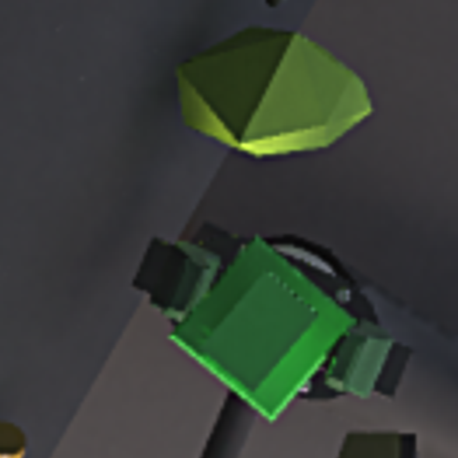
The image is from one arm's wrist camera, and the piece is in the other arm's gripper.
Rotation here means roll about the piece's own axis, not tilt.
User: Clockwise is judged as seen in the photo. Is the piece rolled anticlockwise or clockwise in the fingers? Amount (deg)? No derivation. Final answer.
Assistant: 17° clockwise

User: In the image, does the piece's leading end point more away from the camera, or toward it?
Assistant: toward

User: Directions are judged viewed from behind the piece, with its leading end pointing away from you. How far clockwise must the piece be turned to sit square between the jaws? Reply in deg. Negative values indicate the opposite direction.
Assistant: 17

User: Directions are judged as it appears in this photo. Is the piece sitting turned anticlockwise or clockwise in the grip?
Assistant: clockwise

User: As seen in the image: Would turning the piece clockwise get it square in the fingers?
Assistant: no
